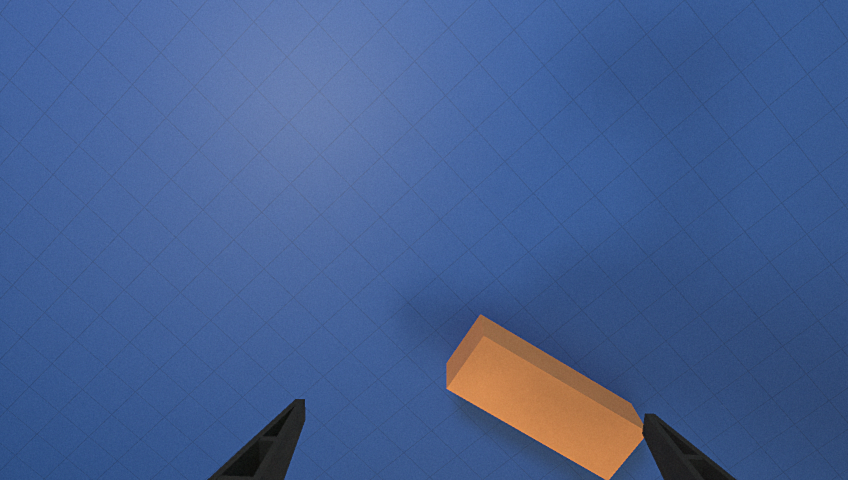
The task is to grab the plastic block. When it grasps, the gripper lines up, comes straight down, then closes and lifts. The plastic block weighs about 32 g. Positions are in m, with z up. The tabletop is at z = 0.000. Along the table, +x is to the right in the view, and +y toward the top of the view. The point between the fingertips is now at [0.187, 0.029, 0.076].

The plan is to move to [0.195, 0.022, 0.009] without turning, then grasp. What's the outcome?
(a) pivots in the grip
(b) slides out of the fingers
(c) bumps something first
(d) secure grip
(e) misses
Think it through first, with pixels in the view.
Open fingertips: [368, 331] and [601, 340]
Their height above the table: 0.009 m
Way in: clear.
The fingers overlap it by 0.011 m from their tips.
They meet a corner or a slope.
That's too steep for friction to hold.
Answer: b

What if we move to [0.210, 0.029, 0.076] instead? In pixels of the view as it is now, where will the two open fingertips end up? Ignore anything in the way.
[394, 411] and [736, 425]

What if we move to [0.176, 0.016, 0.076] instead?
[265, 455] and [595, 470]

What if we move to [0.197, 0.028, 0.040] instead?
[361, 352] and [635, 362]

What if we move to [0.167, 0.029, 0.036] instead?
[273, 342] and [539, 352]

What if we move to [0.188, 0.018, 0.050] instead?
[329, 395] and [614, 407]

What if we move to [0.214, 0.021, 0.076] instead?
[407, 439] and [744, 454]
